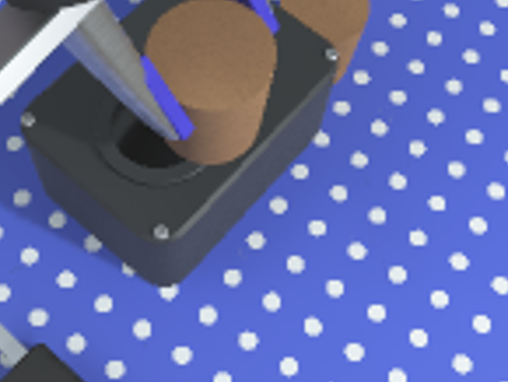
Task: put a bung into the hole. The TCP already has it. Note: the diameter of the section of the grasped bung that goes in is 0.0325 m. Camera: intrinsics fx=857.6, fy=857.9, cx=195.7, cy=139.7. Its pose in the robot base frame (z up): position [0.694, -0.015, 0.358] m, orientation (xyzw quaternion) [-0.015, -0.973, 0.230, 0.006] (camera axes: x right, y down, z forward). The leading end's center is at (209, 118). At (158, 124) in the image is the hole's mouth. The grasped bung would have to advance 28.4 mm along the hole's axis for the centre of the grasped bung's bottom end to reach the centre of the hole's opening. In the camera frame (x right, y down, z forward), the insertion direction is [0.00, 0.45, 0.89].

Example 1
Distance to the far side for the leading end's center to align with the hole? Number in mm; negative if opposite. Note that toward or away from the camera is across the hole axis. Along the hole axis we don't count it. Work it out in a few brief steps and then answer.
Leading end at (209, 118), hole at (158, 124)
Gap along the axis ≈ 28.4 mm
Pushed straight in, it lands at (208, 159)
Its miss has a component of 36.0 px to the near side
Scale that way ≈ 2.68 px/mm
Offset = 36.0 / 2.68 = 13.4 mm
Final answer: +13.4
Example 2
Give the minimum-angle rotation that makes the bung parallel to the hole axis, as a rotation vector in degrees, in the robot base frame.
[1, -1, 0]
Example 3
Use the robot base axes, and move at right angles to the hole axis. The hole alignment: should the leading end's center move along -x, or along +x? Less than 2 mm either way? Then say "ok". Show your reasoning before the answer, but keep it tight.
Move right ≈ -16.3 mm, along [-1.00, 0.01, 0.00]
Move to the far side ≈ 13.4 mm, along [-0.01, -1.00, 0.00]
x: -16.3 × -1.0 + 13.4 × -0.01 = 16.2 mm
Final answer: +x
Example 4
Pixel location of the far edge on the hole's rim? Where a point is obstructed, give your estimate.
(158, 82)
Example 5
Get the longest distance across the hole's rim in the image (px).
97 px
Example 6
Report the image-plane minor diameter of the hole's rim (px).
85 px
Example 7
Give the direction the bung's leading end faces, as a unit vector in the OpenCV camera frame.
[0.01, 0.44, 0.90]
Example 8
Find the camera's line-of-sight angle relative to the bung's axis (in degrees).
27 deg
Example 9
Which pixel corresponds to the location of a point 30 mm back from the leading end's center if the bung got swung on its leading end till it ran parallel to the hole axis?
(211, 66)
